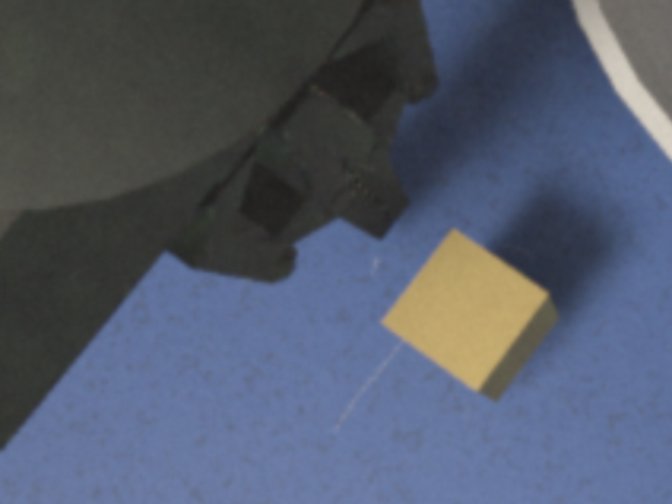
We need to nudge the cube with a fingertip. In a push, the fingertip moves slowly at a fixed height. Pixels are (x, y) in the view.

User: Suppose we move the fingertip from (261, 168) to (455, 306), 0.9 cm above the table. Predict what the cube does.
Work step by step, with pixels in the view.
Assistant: In the view, it goes mostly right.
The center of mass is at (475, 319).
The push's line passes through the center of mass.
Pushing right, through the center of mass, slides it with almost no turn.
Answer: It slides along with almost no turn.
